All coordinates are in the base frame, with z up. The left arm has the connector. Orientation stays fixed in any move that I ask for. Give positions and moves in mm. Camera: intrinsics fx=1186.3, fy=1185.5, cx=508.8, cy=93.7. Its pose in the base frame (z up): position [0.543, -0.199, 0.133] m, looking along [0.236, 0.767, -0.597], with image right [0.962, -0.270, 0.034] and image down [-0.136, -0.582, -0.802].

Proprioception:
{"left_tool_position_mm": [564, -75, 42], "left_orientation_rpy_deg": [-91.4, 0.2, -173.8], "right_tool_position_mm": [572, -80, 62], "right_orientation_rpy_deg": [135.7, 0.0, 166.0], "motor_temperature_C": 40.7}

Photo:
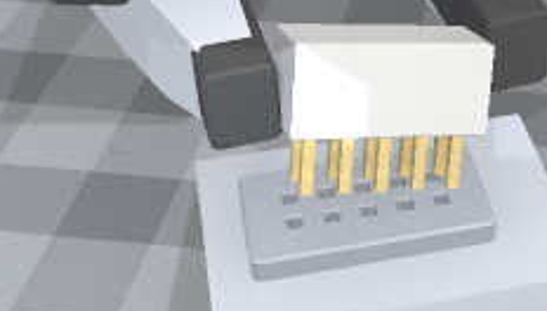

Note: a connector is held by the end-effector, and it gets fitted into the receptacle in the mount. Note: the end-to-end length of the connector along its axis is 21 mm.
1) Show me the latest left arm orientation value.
[-91.4, 0.2, -173.8]
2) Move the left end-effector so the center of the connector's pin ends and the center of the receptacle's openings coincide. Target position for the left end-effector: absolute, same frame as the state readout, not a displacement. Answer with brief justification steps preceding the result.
Now at [564, -75, 42]
Move by [-1, 3, -5]
x: 564 - 1 = 563
y: -75 + 3 = -72
z: 42 - 5 = 37
Answer: [563, -72, 37]
